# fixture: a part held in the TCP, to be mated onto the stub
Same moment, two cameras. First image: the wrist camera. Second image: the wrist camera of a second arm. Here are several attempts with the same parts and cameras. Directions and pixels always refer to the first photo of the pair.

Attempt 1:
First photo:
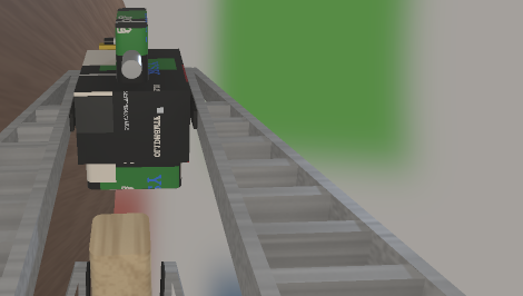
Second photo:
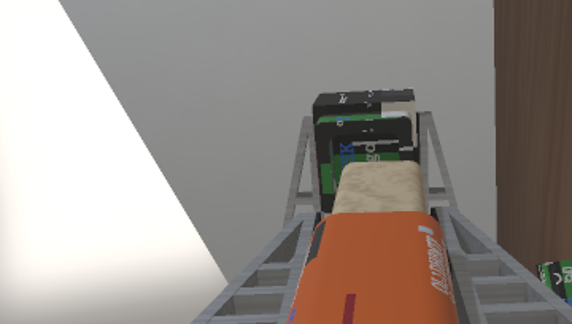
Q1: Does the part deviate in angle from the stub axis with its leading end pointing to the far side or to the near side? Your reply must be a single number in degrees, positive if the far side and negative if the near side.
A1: 1.7
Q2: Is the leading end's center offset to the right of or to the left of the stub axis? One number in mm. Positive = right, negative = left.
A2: 5.9
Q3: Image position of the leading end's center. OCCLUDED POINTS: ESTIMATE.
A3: [134, 162]
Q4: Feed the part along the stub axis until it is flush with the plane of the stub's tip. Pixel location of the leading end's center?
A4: [136, 232]

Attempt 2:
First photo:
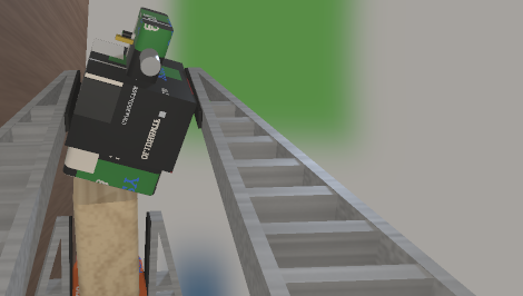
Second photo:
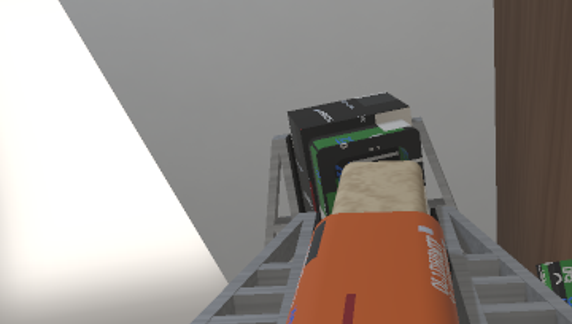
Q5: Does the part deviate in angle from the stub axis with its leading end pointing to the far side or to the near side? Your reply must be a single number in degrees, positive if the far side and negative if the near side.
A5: -1.1
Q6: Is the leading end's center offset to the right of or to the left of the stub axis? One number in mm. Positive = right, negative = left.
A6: 2.2
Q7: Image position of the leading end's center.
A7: [110, 160]
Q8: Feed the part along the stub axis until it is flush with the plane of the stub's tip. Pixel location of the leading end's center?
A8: [111, 182]

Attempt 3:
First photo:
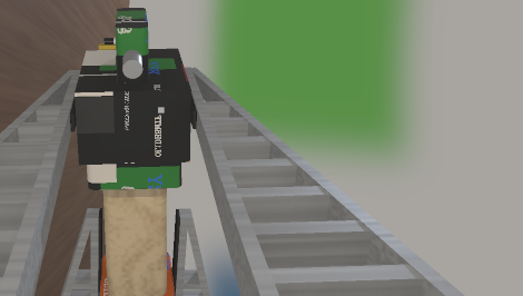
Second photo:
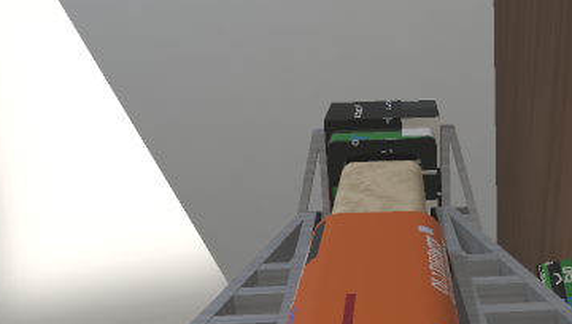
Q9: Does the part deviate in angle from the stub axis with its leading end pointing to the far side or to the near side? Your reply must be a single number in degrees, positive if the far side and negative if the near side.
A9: 0.0
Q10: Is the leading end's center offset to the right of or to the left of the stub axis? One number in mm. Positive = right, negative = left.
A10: 0.0
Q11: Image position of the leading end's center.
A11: [134, 162]
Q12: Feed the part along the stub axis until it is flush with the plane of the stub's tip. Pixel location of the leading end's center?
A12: [134, 177]

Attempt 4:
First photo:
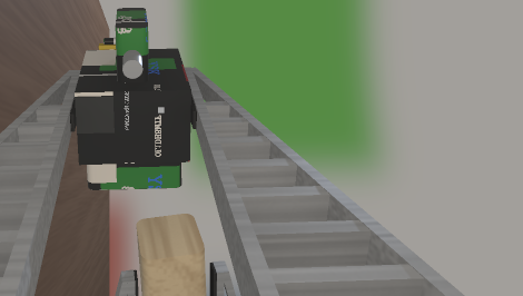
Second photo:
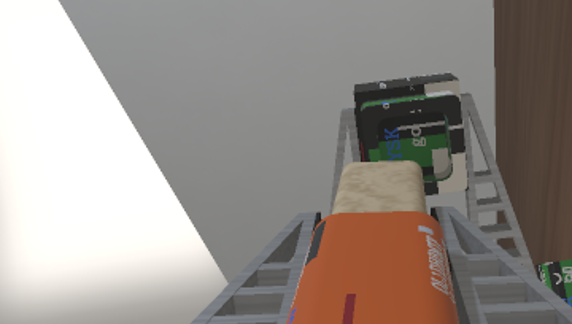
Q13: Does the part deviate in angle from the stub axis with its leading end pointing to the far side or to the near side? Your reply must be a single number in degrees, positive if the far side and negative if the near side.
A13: 4.1
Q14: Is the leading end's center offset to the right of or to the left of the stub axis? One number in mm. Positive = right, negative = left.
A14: -10.1
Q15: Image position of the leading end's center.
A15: [134, 162]
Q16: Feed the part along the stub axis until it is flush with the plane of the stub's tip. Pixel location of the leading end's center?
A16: [139, 227]

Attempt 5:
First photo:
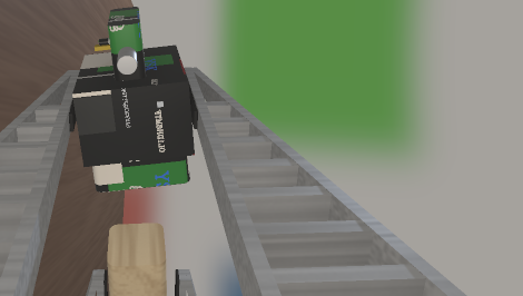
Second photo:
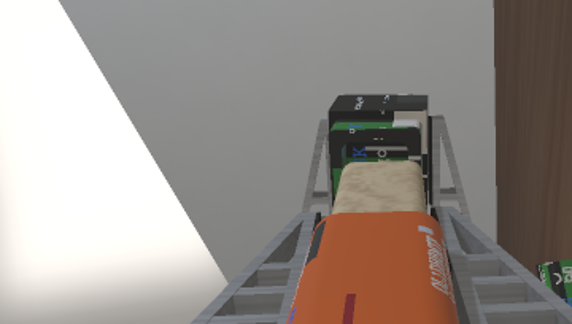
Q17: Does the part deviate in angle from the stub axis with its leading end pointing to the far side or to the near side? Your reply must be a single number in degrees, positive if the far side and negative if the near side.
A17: -1.6
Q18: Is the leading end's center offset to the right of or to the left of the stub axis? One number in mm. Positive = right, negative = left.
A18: 3.2
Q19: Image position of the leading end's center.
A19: [141, 162]
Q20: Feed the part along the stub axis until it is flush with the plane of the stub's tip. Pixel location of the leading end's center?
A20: [145, 253]
